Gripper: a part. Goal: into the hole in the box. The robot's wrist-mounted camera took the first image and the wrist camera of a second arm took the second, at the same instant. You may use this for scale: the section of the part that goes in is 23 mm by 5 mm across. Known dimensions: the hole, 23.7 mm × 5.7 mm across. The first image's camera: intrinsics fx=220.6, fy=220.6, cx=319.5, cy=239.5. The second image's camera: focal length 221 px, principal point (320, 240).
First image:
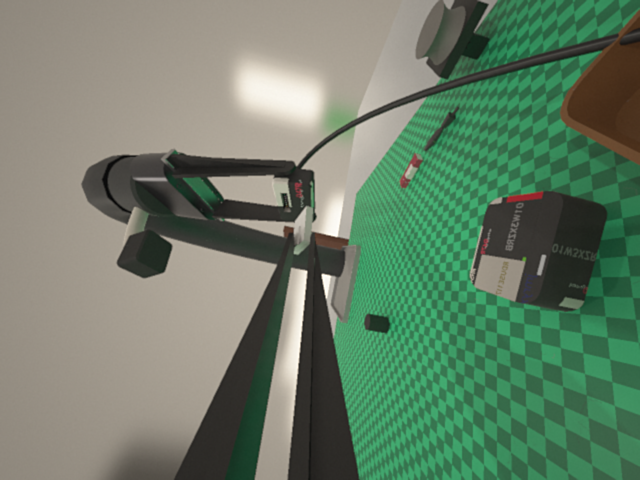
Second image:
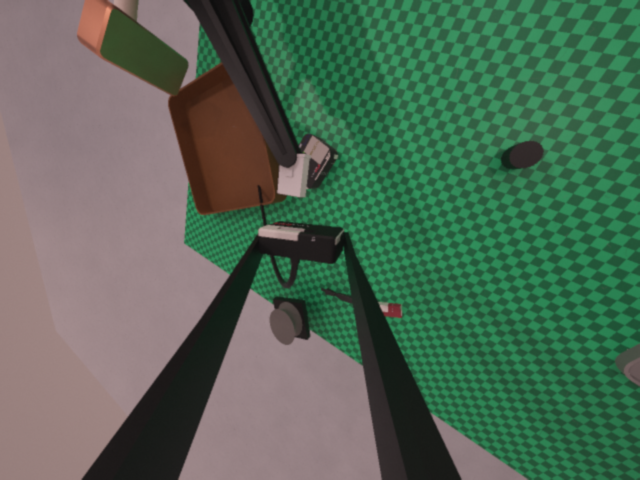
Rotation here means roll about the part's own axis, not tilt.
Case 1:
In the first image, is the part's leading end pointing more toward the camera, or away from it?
Away

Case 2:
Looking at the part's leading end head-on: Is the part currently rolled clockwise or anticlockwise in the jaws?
Anticlockwise

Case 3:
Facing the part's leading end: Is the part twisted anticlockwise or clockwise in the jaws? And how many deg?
Anticlockwise, 26°
